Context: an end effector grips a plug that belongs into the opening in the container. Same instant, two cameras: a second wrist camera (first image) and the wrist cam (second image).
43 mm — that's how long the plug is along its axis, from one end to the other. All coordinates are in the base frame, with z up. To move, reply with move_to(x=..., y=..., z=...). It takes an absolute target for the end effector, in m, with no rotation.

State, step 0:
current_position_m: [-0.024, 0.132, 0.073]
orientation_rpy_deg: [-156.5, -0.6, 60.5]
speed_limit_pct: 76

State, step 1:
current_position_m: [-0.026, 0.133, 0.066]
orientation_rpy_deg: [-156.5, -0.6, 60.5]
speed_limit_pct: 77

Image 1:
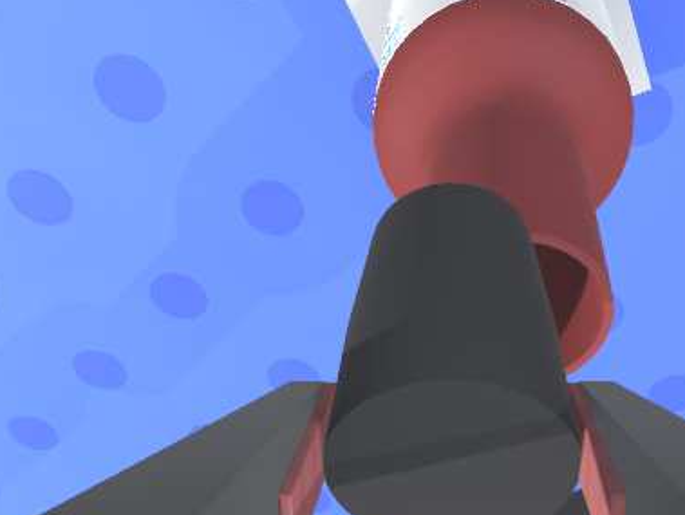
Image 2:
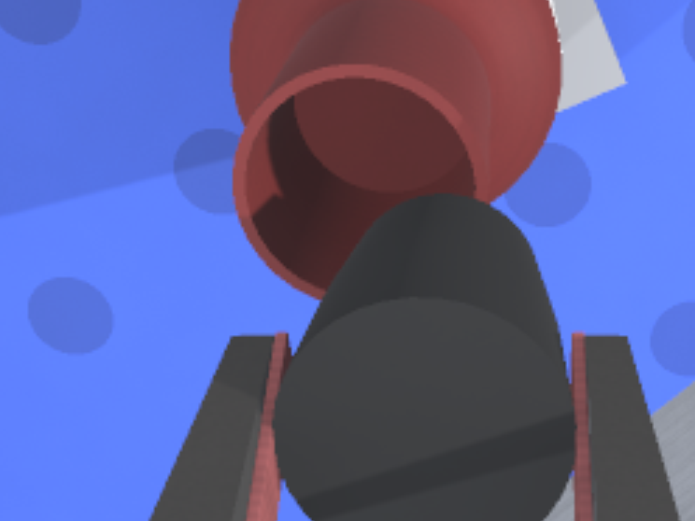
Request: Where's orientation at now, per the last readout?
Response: [-156.5, -0.6, 60.5]

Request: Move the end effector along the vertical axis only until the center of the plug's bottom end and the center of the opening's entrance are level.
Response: move_to(x=-0.026, y=0.133, z=0.065)

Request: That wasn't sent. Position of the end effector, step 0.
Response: [-0.024, 0.132, 0.073]
